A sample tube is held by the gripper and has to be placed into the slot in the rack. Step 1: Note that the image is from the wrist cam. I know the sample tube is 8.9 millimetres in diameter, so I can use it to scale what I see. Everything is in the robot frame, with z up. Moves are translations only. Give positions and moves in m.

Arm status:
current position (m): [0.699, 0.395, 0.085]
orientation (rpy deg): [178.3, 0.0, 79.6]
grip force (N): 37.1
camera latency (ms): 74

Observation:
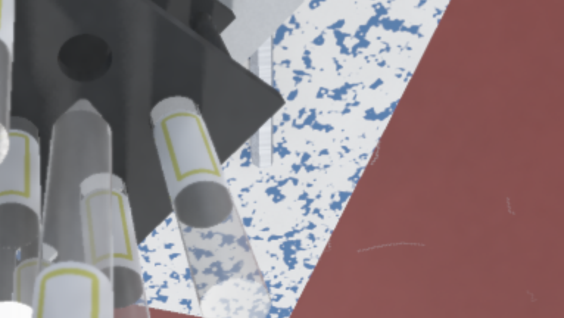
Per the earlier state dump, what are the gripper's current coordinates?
[0.699, 0.395, 0.085]
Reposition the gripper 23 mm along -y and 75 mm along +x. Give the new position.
[0.774, 0.372, 0.085]
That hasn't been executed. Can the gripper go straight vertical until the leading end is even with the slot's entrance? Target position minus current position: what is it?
[0.000, 0.000, -0.011]
